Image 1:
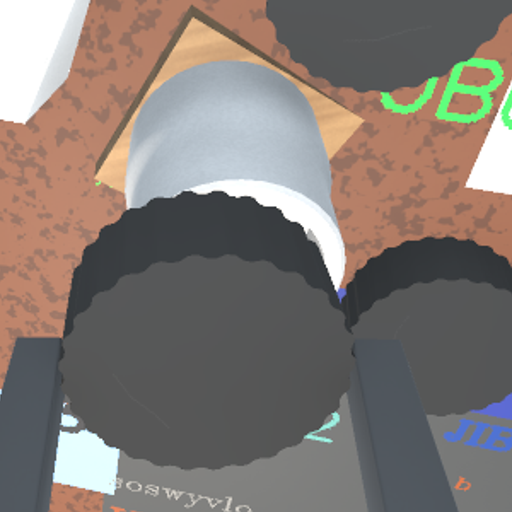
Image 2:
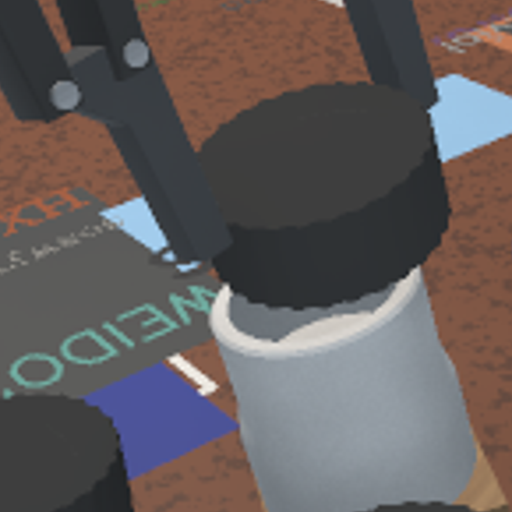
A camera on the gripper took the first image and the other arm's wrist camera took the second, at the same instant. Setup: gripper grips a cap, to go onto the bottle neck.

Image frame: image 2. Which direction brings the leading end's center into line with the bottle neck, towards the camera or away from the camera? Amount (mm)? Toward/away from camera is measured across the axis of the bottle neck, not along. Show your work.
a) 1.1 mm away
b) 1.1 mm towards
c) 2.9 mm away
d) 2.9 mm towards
Image 2: leading end at [330, 231], bottle neck at [313, 288]
Image 1: leading end at [198, 304], bottle neck at [233, 275]
Let g be the gap along the axis, d the offset away from image 2's camera, and s the offset to the right in image 2
s ≈ 6.5 mm
In image 2 it looks 9.8 mm out along the axis: 0.86 g + 0.51 d - 0.01 s = 9.8
In image 1 it looks -6.8 mm across the axis (right is positive): -0.65 d - 0.76 s = -6.8
Solving: g = 9.8 mm, d = 2.9 mm
Final answer: d
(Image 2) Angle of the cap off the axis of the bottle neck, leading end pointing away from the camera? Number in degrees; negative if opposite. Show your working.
Leading end at [330, 231]
10 mm back along its center line: [318, 190]
If it were straight, that would be at [317, 187]
The difference has a component of 2.4 px towards the camera
At about 2.41 px/mm, that's 2.4 / 2.41 = 1.0 mm
Its back end leans asin(1.0 / 10) = 6° that way, so its leading end points away from the camera
Final answer: 6
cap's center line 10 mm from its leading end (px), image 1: [202, 339]
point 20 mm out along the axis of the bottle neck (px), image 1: [239, 349]
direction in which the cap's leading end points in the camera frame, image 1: [0.01, -0.59, 0.81]
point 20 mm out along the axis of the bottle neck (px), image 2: [287, 202]
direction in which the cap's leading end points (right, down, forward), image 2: [0.24, 0.72, 0.65]
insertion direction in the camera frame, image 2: [0.26, 0.78, 0.57]
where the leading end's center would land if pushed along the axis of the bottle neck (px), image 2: [342, 272]
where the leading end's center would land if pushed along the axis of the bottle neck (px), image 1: [197, 270]
